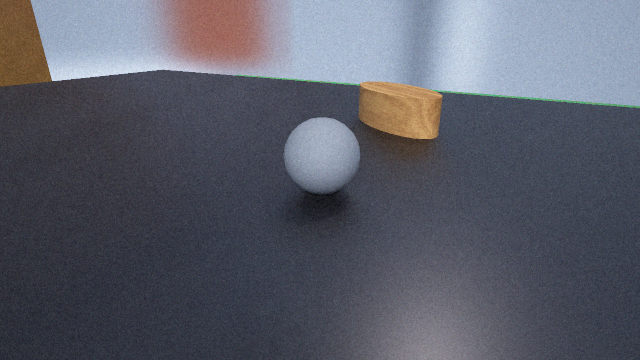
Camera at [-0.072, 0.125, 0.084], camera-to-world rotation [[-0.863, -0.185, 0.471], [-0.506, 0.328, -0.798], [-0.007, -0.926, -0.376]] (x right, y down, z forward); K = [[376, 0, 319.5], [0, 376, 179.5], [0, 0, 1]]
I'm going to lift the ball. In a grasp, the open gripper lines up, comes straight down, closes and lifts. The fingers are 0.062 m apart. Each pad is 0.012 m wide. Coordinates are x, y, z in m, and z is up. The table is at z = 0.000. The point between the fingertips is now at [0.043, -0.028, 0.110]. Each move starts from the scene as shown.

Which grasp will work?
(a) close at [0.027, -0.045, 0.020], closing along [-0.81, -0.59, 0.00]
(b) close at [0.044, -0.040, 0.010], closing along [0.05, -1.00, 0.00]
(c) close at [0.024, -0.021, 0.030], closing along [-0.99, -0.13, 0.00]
(a)
